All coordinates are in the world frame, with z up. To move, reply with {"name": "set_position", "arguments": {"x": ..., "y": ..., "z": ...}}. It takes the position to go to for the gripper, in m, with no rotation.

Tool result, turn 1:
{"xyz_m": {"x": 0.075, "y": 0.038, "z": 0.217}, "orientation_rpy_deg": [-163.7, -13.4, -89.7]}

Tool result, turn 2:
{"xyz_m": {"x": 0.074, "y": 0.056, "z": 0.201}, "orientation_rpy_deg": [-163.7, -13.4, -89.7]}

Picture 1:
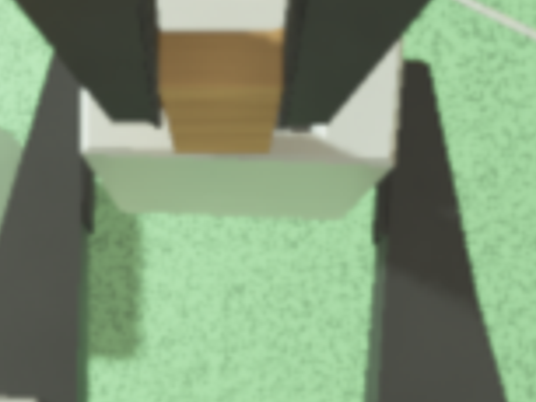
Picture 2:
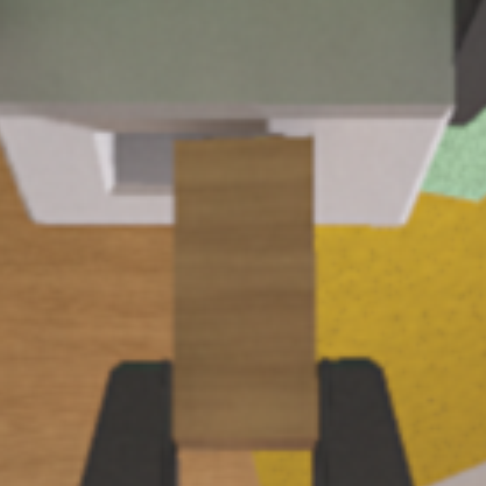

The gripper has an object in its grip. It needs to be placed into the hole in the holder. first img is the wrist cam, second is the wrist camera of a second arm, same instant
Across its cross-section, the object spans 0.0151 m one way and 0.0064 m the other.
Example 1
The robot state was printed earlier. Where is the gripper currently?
{"x": 0.074, "y": 0.056, "z": 0.201}

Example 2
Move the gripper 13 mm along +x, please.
{"name": "set_position", "arguments": {"x": 0.087, "y": 0.056, "z": 0.201}}

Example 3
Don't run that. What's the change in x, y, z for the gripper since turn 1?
{"x": -0.001, "y": 0.018, "z": -0.016}
